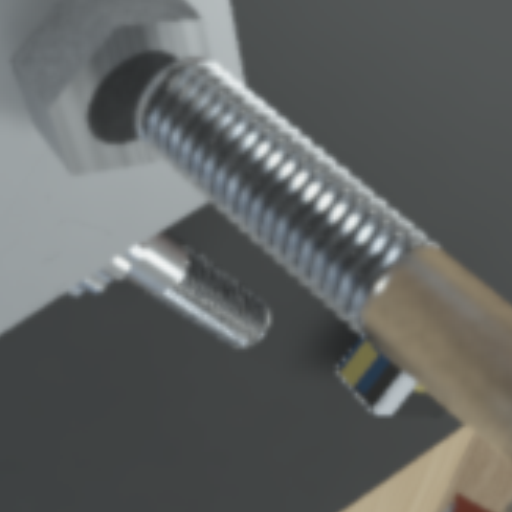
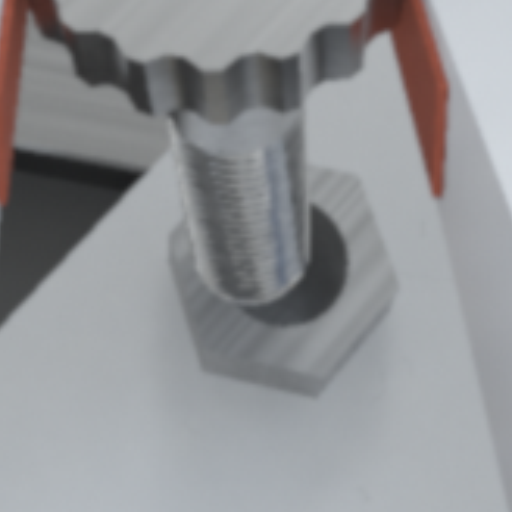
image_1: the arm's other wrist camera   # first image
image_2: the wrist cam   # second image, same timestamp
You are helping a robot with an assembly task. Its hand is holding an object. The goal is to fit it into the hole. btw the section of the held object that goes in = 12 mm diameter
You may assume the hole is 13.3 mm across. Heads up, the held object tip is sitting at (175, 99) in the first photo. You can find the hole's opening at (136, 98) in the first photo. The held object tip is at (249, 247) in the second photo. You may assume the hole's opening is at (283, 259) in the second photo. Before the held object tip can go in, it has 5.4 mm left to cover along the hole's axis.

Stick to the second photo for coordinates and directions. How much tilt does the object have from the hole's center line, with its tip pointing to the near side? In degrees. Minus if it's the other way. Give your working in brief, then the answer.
If it were straight, the object would be seen about 16° from end-on
It's seen about 20° from end-on
Its tail end leans 20 - 16 = 4° to the far side, so its tip points to the near side
So: 4
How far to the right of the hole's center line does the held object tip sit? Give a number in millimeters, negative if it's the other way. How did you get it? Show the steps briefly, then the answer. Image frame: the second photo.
Tip at (249, 247), hole at (283, 259)
Gap along the axis ≈ 5.4 mm
Pushed straight in, it lands at (247, 262)
Its miss has a component of 34.9 px left
Scale that way ≈ 9.89 px/mm
Offset = 34.9 / 9.89 = 3.5 mm
So: -3.5
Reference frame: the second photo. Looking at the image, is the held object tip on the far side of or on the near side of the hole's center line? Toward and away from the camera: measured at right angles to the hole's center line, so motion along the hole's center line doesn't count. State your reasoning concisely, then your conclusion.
The second photo: tip at (249, 247), hole at (283, 259)
The first photo: tip at (175, 99), hole at (136, 98)
Let g be the gap along the axis, d the offset away from the second photo's camera, and s the offset to the right in the second photo
s ≈ -3.5 mm
In the second photo it looks 0.4 mm out along the axis: 0.27 g + 0.96 d + 0.03 s = 0.4
In the first photo it looks 2.9 mm out along the axis: 0.77 g + 0.62 d + 0.16 s = 2.9
Solving: g = 5.3 mm, d = -1.0 mm
So: near side
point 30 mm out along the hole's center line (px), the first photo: (283, 266)
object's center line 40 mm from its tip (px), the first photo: (426, 313)
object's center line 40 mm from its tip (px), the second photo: (231, 70)
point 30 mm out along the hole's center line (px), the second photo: (303, 165)
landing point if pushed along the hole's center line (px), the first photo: (151, 72)
